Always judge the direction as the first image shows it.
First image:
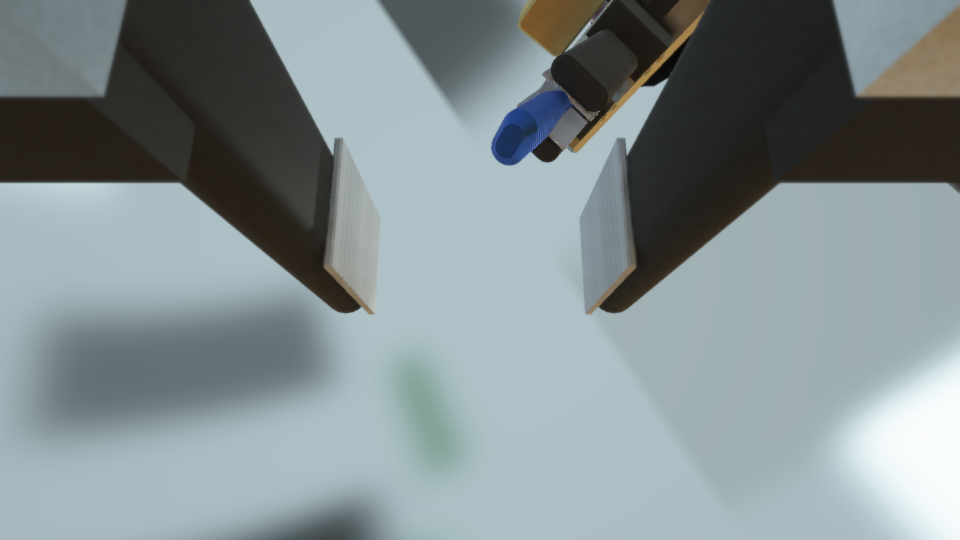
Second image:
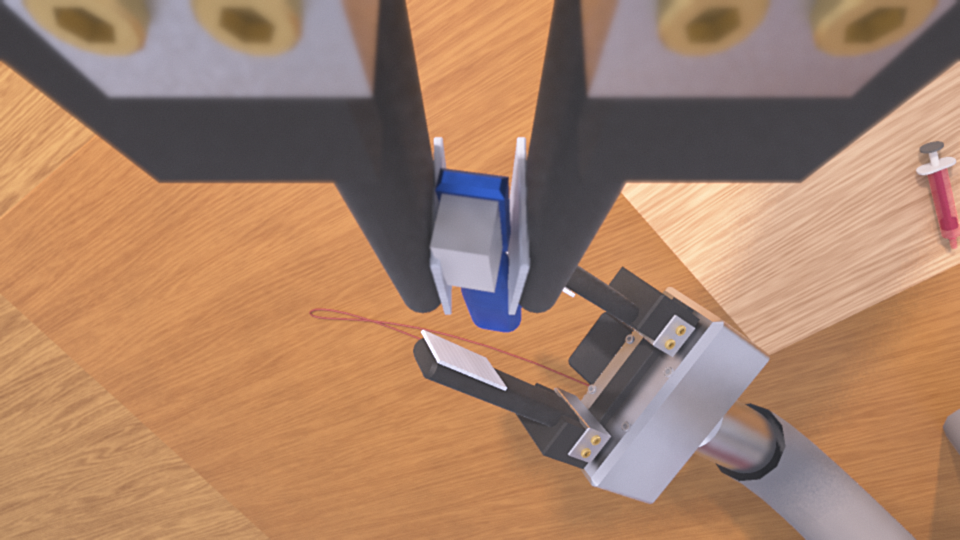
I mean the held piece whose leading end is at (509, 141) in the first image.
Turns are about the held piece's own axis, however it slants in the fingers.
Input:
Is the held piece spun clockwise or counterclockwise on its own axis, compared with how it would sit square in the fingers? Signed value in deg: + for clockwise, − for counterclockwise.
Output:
-10.4
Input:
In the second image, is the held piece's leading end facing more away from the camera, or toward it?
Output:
Away
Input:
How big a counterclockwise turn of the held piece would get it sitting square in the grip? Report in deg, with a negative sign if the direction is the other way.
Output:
-10.4
